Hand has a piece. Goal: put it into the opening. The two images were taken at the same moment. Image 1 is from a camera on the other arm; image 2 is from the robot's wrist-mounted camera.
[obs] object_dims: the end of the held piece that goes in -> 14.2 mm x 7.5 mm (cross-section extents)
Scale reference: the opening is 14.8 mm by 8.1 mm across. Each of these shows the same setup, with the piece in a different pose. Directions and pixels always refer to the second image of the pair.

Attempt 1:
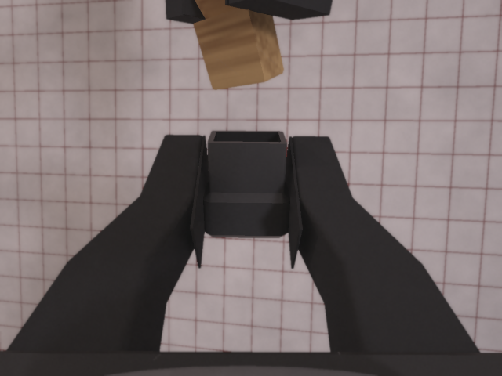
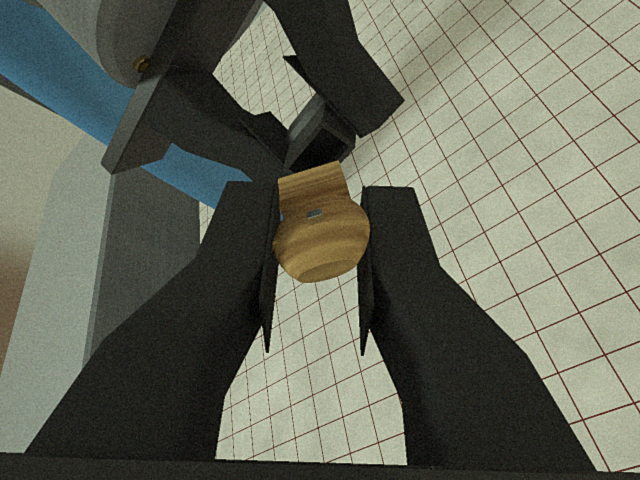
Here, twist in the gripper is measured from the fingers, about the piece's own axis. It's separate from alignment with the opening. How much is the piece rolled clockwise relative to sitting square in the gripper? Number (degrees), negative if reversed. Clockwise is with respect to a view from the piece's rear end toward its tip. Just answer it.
-18
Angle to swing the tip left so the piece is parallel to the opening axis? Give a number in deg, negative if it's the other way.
-7
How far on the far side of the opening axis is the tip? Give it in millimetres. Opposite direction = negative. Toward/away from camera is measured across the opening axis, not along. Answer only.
-0.1

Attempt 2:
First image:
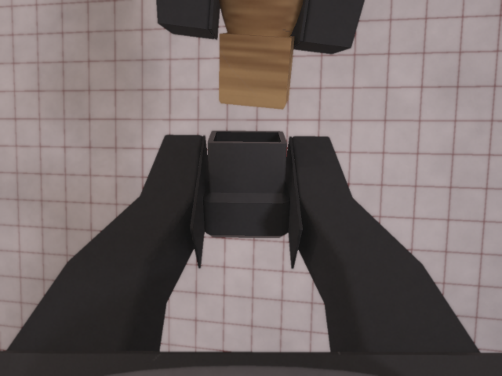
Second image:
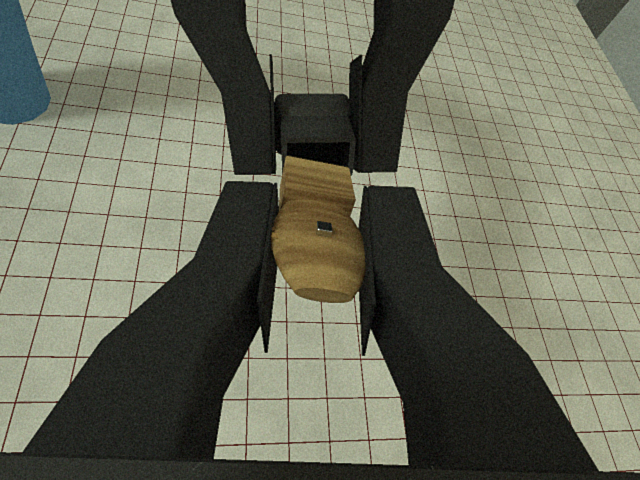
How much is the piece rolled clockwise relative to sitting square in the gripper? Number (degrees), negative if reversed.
12
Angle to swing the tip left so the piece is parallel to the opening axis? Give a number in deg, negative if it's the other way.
2
